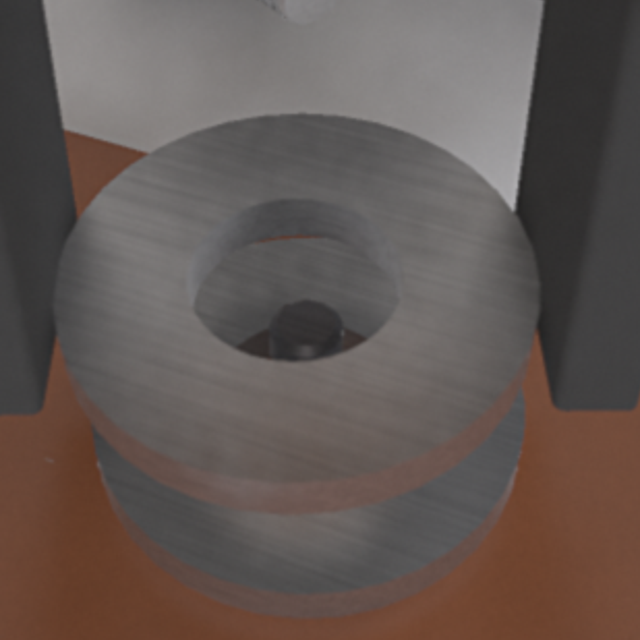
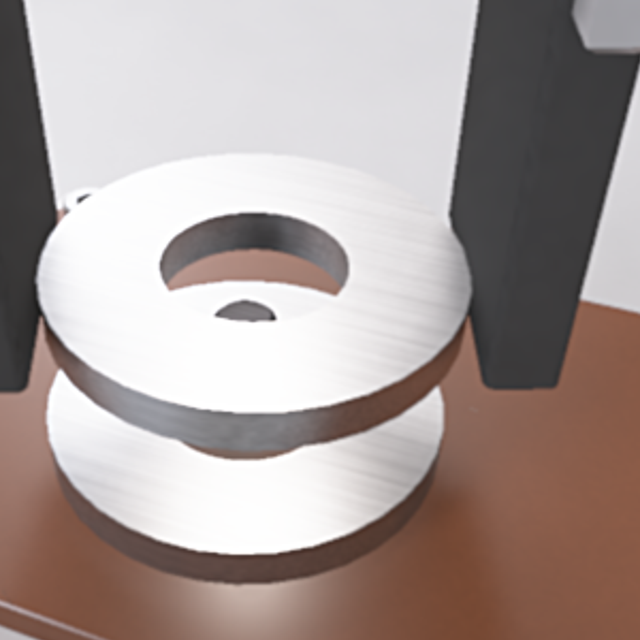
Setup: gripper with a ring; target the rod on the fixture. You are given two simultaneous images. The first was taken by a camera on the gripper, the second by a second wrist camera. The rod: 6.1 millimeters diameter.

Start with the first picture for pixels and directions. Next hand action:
It's lined up and straight, so guide it straight on.
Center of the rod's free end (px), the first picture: (306, 323)
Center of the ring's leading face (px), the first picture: (296, 312)
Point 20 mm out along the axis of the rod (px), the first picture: (304, 144)
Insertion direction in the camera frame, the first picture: [0.03, 0.65, 0.76]
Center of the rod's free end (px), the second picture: (244, 314)
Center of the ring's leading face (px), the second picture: (253, 303)
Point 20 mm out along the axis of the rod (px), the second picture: (243, 121)
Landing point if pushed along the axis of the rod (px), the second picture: (253, 315)
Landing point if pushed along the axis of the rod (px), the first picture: (296, 322)
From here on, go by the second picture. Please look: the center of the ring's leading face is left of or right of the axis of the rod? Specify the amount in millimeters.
Right, 1 mm
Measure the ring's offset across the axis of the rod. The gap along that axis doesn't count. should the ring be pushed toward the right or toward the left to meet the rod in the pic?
toward the left
